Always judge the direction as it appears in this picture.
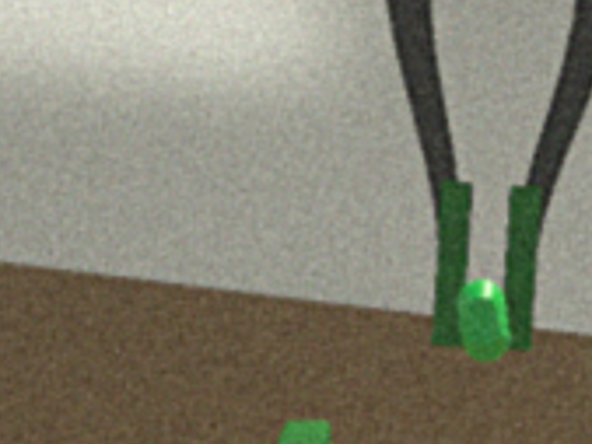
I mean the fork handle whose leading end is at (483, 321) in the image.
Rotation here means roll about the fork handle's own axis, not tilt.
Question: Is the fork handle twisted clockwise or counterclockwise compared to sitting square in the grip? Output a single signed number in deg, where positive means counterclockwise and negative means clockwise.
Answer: 11
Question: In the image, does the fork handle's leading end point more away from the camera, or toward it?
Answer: toward
